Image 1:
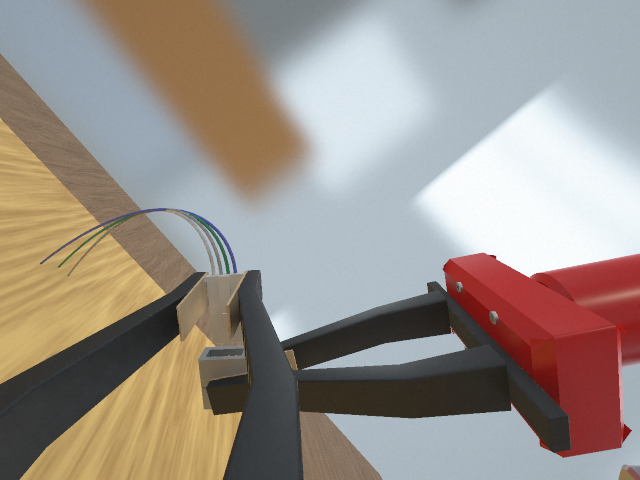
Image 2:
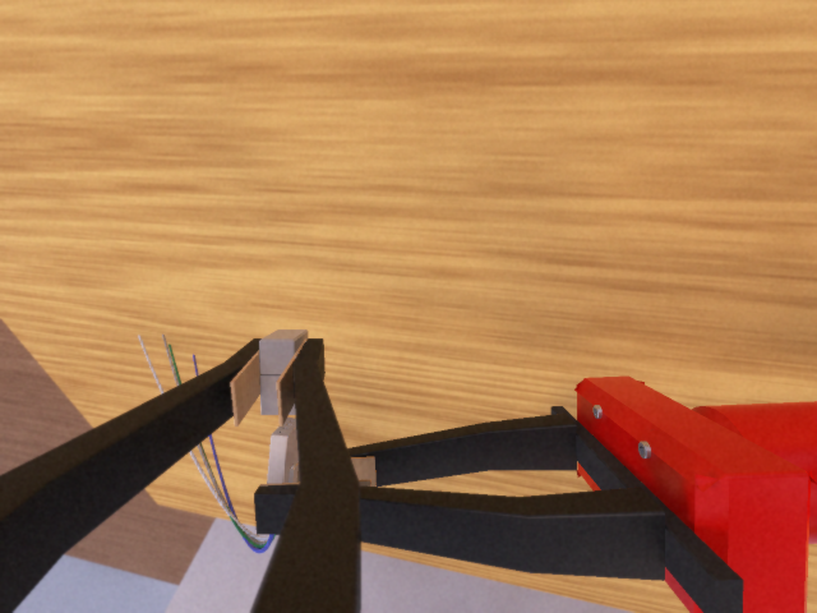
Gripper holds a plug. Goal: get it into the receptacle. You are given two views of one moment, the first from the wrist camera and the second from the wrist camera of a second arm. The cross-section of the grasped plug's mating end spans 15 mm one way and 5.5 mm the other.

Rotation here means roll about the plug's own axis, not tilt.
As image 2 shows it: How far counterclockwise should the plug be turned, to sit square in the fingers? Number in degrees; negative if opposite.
5
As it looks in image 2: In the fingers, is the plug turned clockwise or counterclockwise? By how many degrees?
clockwise, 5 degrees
